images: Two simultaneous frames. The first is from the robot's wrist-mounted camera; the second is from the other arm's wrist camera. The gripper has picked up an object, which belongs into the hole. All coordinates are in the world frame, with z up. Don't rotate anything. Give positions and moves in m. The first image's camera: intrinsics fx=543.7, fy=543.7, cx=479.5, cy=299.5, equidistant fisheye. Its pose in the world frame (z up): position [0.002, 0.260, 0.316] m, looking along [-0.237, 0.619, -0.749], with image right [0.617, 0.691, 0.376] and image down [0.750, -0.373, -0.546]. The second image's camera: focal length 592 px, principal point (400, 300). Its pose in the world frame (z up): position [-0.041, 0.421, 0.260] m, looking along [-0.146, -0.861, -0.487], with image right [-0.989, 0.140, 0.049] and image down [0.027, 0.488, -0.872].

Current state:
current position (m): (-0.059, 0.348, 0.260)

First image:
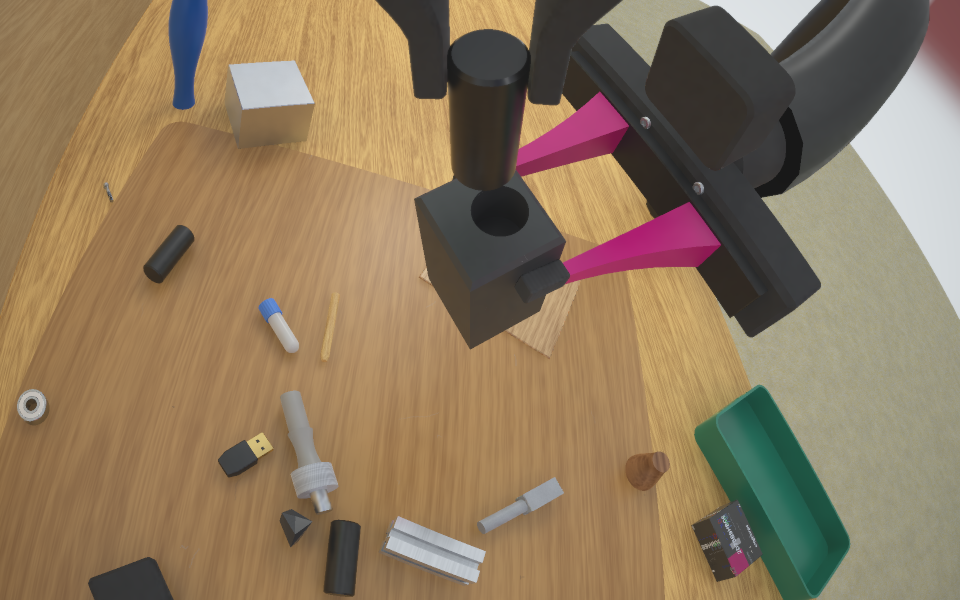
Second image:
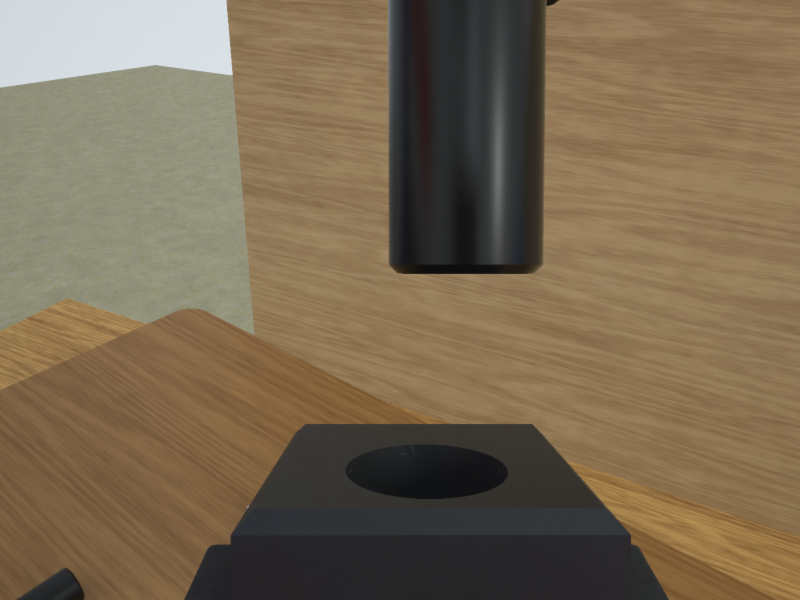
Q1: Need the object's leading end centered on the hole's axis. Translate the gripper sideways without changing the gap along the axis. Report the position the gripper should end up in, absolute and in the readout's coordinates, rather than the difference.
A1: (-0.054, 0.351, 0.261)
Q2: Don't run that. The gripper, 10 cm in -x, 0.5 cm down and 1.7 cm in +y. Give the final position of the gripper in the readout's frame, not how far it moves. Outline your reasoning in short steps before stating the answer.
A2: Now at (-0.059, 0.348, 0.260)
Move by (-0.100, 0.017, -0.005)
x: -0.059 - 0.100 = -0.159
y: 0.348 + 0.017 = 0.365
z: 0.260 - 0.005 = 0.255
So: (-0.159, 0.365, 0.255)
